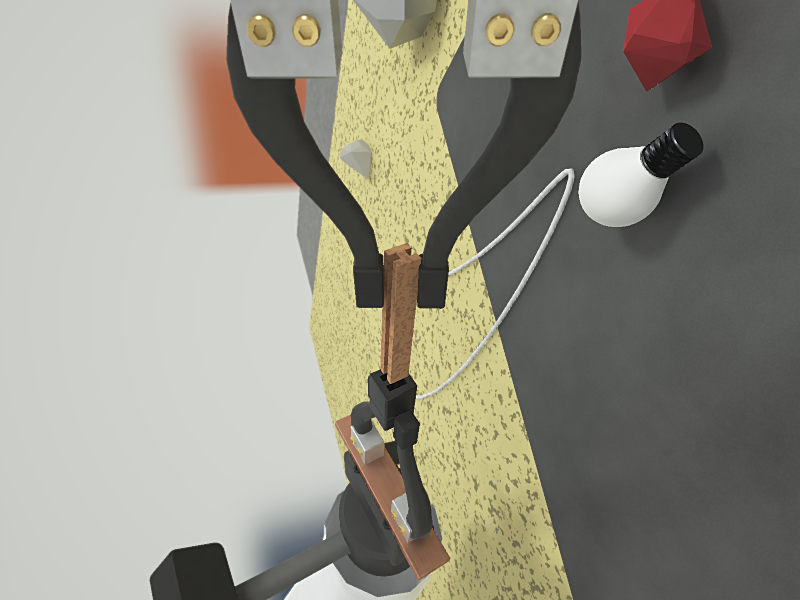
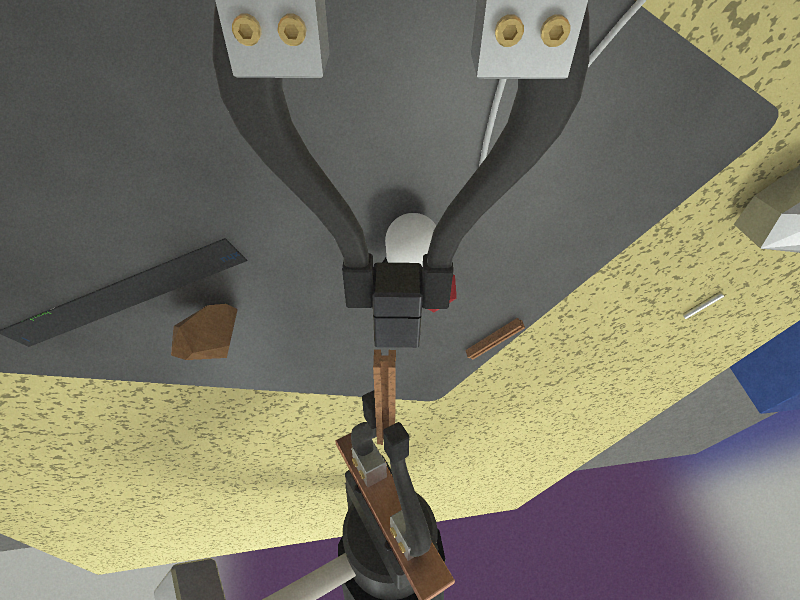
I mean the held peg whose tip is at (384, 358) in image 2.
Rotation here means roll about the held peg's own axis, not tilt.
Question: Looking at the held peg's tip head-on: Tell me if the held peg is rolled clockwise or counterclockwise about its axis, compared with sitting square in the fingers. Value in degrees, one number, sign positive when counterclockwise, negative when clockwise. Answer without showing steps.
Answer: -31

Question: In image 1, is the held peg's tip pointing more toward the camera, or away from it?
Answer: Away

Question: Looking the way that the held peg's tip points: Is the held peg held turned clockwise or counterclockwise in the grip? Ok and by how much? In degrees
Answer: Counterclockwise, 31 deg
